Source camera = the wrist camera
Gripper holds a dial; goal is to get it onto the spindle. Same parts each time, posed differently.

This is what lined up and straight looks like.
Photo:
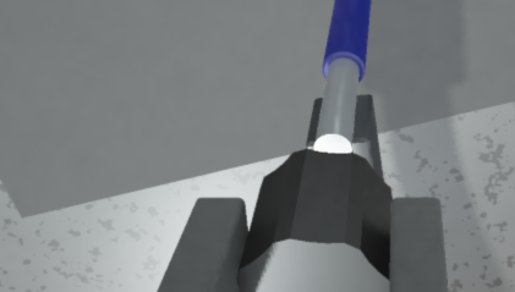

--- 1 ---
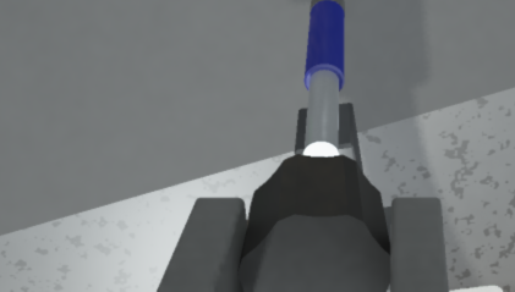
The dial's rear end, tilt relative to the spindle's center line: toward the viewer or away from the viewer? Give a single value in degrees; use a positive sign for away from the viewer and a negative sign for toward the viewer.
-15
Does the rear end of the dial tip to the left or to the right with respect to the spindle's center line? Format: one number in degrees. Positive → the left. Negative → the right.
-2
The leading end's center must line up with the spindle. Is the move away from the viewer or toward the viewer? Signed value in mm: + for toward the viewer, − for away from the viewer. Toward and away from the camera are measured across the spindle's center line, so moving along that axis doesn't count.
-6.6
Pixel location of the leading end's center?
(317,210)
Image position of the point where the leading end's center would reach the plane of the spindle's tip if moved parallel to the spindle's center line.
(320,133)

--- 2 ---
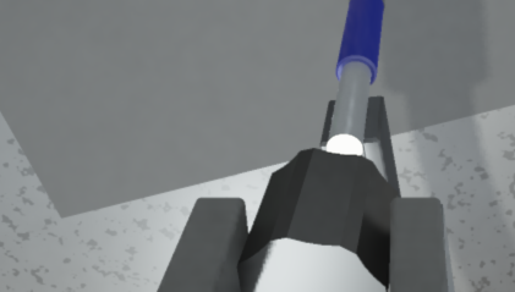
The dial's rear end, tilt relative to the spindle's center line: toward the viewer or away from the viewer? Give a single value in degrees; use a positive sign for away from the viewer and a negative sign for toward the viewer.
1
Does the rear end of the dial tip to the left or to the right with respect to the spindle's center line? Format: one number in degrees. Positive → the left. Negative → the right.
4
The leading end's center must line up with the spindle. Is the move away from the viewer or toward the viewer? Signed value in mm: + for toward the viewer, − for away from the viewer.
-4.7
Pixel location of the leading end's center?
(333,197)
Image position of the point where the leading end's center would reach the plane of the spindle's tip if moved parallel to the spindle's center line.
(343,132)

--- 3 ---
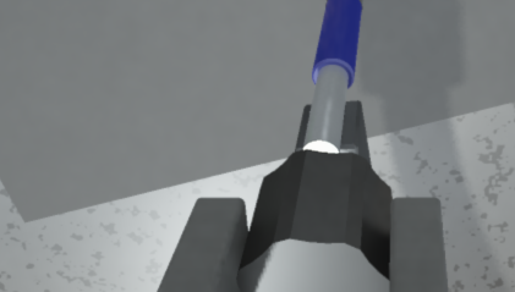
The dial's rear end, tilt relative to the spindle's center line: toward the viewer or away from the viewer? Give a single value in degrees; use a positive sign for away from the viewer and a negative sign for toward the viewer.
0
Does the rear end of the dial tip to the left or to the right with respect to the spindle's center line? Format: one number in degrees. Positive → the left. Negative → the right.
0
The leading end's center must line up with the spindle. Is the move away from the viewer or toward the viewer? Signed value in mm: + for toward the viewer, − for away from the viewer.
-2.8
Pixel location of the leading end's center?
(326,197)
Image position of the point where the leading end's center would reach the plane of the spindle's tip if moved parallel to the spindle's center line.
(333,147)

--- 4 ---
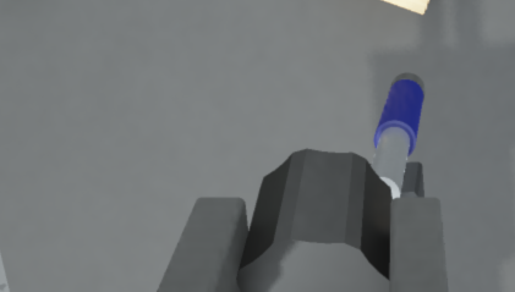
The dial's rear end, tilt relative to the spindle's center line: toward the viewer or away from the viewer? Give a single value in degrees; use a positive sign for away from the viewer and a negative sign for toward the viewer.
16
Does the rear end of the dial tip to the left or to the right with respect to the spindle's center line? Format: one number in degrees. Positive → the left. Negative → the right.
-10
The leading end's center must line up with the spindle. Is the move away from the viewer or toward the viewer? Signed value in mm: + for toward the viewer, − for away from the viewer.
-2.0
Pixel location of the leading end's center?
(326,197)
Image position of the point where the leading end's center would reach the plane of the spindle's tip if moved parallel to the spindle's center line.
(338,170)

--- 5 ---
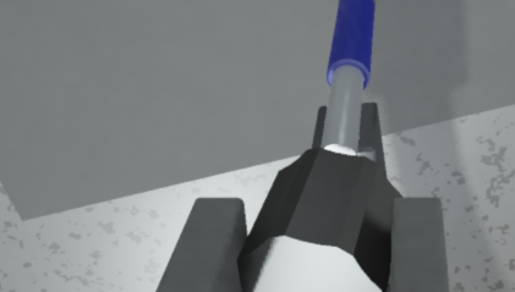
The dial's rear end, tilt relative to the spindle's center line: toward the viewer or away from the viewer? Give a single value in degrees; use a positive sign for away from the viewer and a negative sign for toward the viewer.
1
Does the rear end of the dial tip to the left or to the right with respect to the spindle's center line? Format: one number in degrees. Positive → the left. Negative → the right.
9
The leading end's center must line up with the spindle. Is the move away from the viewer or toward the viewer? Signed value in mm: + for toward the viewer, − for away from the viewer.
-0.9
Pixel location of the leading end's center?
(339,198)
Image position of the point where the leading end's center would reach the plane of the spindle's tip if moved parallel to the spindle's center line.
(343,156)

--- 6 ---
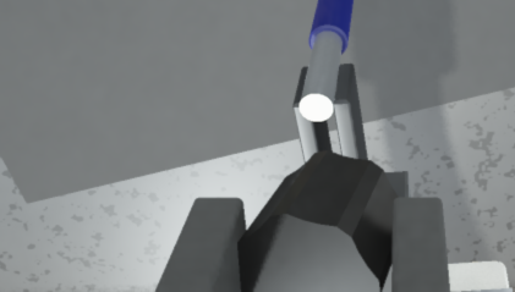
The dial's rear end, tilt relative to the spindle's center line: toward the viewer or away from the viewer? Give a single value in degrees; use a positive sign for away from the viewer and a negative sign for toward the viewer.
-10
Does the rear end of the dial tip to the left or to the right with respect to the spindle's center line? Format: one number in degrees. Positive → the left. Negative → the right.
14
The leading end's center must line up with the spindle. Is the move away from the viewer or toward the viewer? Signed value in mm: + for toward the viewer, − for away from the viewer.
-1.5
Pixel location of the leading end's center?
(343,208)
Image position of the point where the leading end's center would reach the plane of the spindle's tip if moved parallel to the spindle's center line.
(353,107)

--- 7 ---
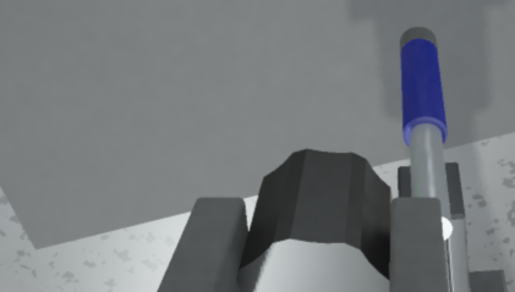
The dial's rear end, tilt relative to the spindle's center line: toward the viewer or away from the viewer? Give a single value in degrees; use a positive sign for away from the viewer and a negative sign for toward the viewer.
1
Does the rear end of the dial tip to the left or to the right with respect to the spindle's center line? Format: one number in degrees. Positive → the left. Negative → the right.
1
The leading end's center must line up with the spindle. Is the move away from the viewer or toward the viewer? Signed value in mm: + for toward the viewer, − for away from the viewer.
-9.7
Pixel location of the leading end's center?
(326,197)
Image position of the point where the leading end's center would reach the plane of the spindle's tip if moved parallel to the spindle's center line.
(326,193)
